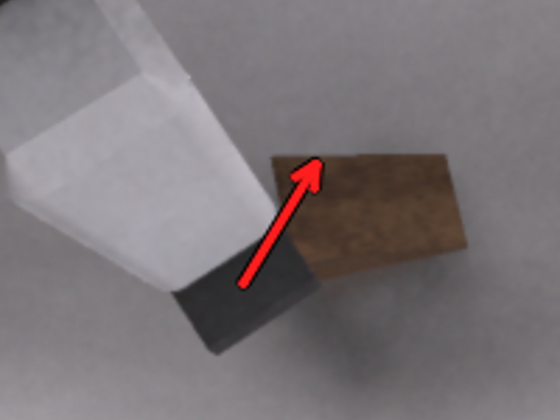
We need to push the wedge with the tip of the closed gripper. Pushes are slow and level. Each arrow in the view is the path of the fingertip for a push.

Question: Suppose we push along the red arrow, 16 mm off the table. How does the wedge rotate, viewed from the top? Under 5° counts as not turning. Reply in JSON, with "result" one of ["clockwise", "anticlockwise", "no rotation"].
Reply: {"result": "clockwise"}
